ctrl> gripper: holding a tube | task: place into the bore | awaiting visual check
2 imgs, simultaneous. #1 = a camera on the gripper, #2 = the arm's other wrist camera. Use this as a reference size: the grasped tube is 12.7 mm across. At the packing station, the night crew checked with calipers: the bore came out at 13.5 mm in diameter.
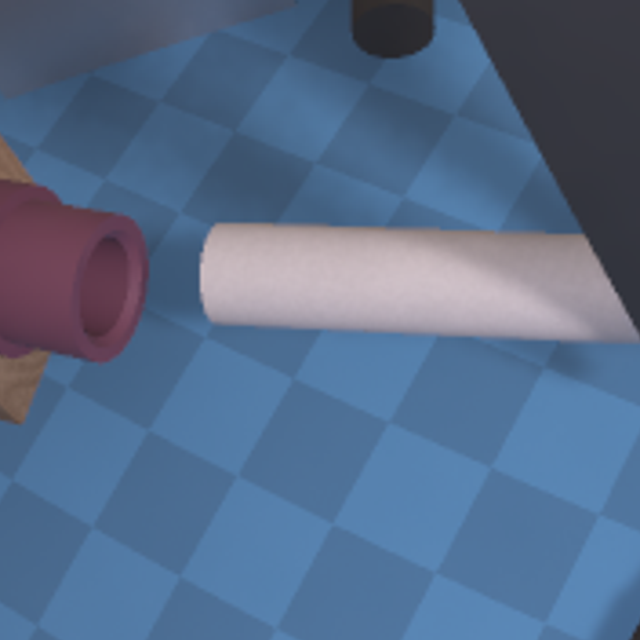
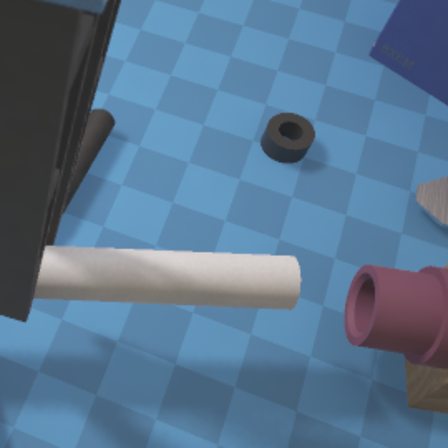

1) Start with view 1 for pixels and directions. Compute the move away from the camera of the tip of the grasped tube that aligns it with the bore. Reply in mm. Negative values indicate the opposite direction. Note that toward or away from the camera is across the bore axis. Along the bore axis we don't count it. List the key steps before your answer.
View 1: tip at [220, 273], bore at [111, 289]
View 2: tip at [290, 282], bore at [360, 304]
Let g be the gap along the axis, d the offset away from view 1's camera, and s the offset downward in view 1
s ≈ -4.6 mm
In view 1 it looks 13.2 mm out along the axis: 0.86 g + 0.51 d + 0.01 s = 13.2
In view 2 it looks -2.4 mm across the axis (down is positive): 0.8 d - 0.6 s = -2.4
Solving: g = 19.2 mm, d = -6.4 mm
Answer: 6.4

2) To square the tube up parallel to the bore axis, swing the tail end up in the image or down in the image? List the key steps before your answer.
Tip at [220, 273]
30 mm back along its center line: [449, 282]
If it were straight, that would be at [442, 313]
The difference has a component of 32.0 px up in the image
At about 8.43 px/mm, that's 32.0 / 8.43 = 3.8 mm
Its tail end leans asin(3.8 / 30) = 7° that way, so its tip points down in the image
Answer: Down

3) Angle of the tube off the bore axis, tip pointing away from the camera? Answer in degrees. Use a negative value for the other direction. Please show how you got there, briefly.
If it were straight, the tube would be seen about 64° from end-on
It's seen about 67° from end-on
Its tail end leans 67 - 64 = 3° away from the camera, so its tip points towards the camera
Answer: -3
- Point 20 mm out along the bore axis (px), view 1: [240, 314]
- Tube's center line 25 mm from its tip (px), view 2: [183, 278]
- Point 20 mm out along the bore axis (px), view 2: [277, 291]
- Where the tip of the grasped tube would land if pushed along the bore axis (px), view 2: [375, 296]
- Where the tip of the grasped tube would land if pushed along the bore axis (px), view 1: [93, 249]

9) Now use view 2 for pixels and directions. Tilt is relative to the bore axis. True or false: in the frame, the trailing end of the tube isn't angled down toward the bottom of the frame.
False
